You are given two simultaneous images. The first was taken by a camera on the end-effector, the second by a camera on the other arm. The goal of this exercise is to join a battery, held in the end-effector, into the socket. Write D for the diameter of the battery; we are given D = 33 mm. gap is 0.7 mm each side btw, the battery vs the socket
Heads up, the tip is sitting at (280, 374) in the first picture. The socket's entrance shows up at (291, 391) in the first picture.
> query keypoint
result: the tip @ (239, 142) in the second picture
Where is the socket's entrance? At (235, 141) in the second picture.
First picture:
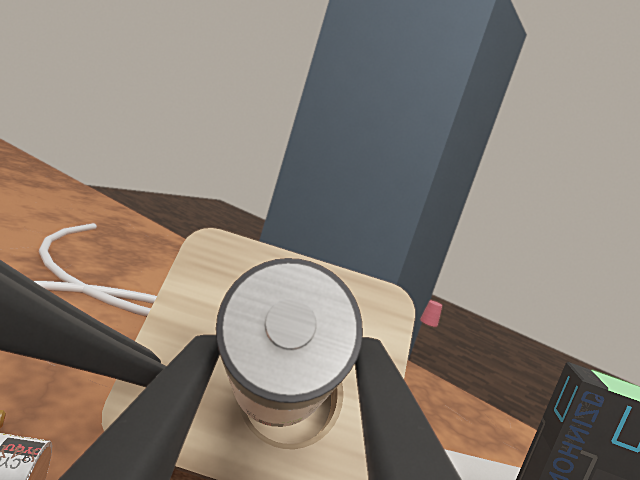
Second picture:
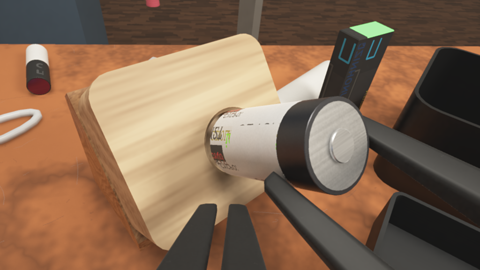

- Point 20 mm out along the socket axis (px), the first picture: (296, 379)
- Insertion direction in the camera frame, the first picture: [-0.13, 0.48, 0.87]
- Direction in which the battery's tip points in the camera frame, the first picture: [-0.10, 0.45, 0.89]
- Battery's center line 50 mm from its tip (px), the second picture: (315, 144)
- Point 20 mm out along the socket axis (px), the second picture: (258, 140)
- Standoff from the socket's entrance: 11.8 mm
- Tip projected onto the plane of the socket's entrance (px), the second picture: (226, 143)
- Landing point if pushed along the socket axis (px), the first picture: (278, 381)
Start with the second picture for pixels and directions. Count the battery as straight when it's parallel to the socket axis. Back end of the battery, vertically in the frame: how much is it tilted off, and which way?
2°, down
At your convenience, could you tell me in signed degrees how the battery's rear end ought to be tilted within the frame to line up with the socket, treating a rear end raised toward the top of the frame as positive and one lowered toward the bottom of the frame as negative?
+2°
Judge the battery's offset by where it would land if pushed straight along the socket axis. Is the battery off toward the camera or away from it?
toward
